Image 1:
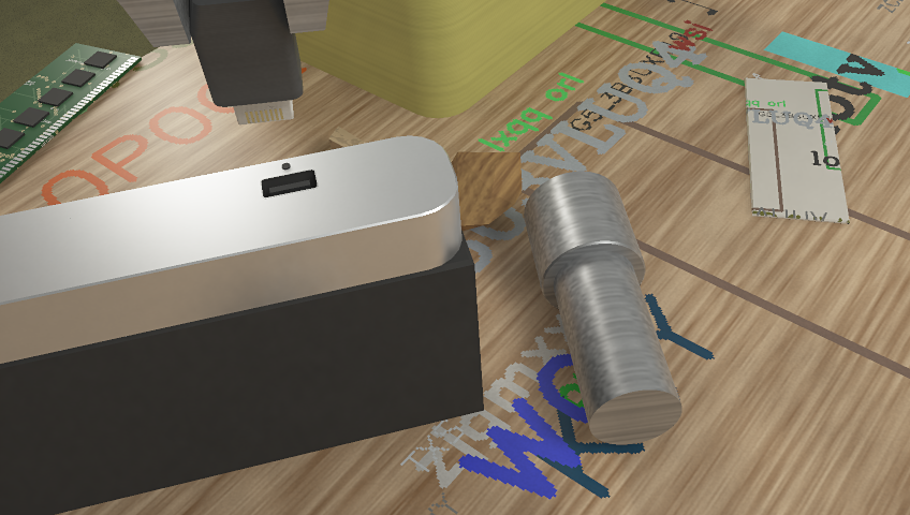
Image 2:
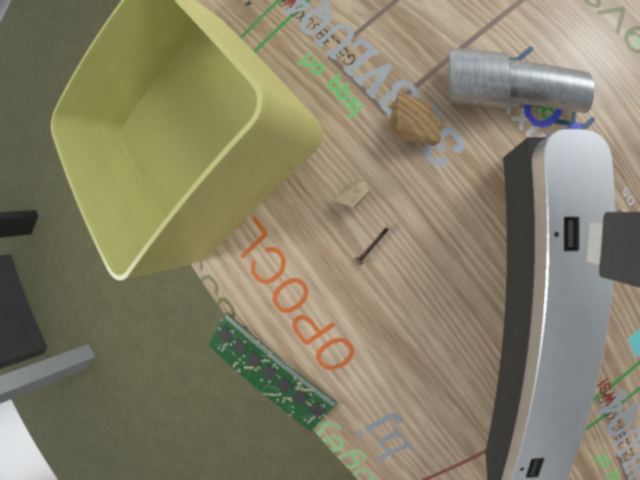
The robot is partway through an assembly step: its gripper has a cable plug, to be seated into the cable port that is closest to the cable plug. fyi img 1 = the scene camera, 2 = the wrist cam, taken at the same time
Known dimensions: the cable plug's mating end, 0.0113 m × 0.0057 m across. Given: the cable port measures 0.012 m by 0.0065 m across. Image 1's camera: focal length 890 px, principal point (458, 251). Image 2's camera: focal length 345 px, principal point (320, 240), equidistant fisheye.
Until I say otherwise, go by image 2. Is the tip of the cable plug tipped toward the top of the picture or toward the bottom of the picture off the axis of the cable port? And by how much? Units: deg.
Down, 4°
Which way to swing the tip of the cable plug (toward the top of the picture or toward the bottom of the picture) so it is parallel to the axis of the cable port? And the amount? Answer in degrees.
Up, 4°
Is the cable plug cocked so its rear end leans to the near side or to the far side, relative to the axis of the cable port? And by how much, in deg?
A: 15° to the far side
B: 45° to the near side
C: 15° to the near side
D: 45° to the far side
A
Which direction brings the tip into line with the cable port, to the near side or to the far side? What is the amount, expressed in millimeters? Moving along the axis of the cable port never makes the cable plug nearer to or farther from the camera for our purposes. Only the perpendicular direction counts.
Near side, 0.2 mm
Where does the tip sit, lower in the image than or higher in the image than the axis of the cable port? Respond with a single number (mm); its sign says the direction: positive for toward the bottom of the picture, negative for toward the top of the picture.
1.0
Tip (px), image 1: (265, 111)
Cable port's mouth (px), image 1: (289, 183)
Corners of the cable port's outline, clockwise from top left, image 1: (260, 180), (314, 169), (317, 187), (263, 198)
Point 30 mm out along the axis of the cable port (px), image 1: (259, 68)
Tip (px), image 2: (594, 242)
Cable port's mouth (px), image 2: (571, 234)
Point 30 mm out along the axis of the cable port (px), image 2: (609, 242)
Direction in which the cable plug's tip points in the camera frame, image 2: [0.08, -0.07, 0.99]
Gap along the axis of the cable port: 19.8 mm
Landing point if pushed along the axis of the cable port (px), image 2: (571, 237)
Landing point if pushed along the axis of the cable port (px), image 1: (284, 184)
